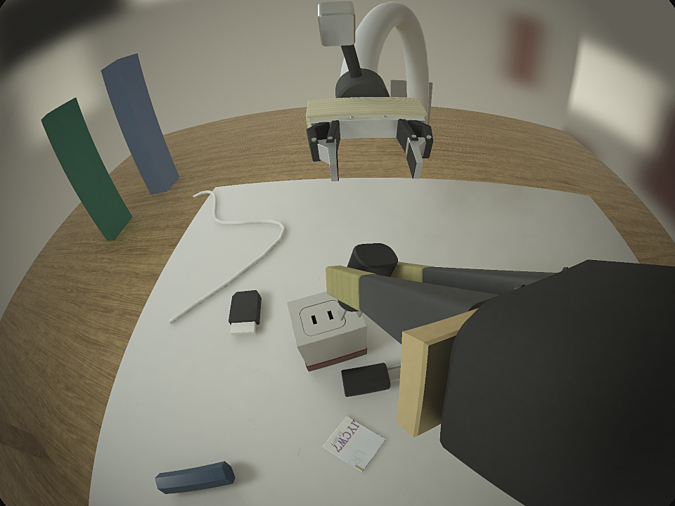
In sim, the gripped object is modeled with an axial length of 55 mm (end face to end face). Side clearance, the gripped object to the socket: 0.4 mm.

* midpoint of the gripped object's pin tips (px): (348, 315)
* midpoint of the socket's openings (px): (322, 317)
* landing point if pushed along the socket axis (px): (349, 331)
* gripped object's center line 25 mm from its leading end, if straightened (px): (347, 293)
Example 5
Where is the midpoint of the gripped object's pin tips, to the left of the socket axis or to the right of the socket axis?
right
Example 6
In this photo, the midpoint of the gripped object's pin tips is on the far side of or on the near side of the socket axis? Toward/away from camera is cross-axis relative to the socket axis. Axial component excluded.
near side
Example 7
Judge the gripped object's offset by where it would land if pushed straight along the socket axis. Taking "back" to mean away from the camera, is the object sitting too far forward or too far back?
too far forward
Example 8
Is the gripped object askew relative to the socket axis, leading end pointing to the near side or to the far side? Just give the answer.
near side
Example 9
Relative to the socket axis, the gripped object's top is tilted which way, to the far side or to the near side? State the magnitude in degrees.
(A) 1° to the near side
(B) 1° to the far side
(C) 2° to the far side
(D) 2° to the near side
C
